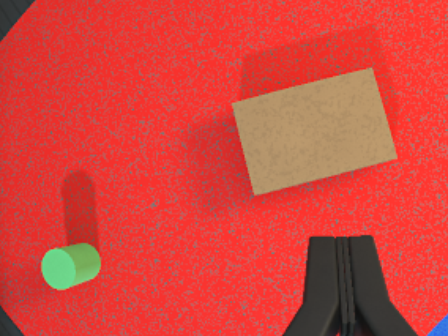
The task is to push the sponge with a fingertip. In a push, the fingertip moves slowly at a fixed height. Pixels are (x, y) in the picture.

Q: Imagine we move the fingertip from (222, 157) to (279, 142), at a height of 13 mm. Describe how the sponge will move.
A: It slides along with almost no turn.
